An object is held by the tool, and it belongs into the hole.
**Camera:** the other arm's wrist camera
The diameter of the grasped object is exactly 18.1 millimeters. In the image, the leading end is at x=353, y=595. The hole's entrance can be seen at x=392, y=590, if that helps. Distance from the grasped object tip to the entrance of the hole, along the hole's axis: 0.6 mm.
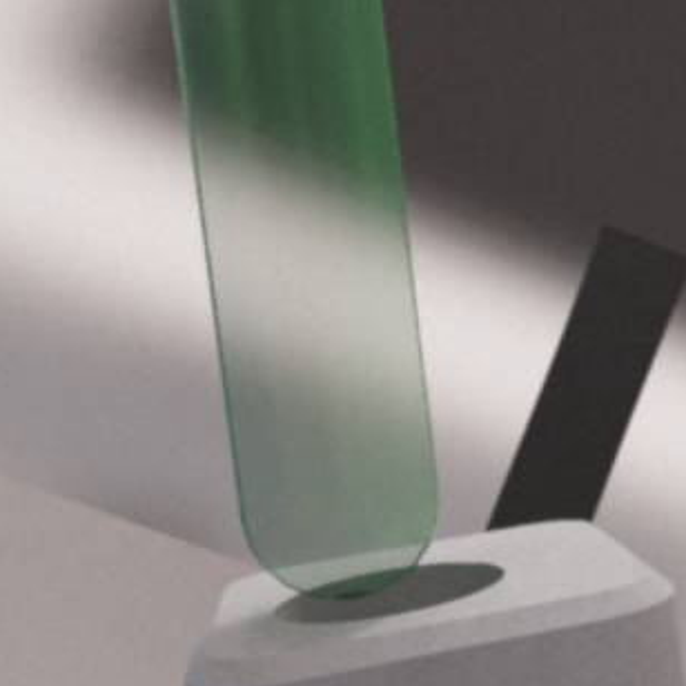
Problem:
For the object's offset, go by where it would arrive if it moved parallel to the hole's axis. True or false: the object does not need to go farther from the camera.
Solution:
False
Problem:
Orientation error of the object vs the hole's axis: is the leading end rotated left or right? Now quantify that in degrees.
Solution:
1.5° left
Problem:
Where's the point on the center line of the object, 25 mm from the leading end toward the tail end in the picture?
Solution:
x=320, y=336
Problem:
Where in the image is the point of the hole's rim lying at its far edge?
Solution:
x=387, y=569
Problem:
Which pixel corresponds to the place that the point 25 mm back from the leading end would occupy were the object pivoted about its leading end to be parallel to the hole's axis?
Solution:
x=313, y=336
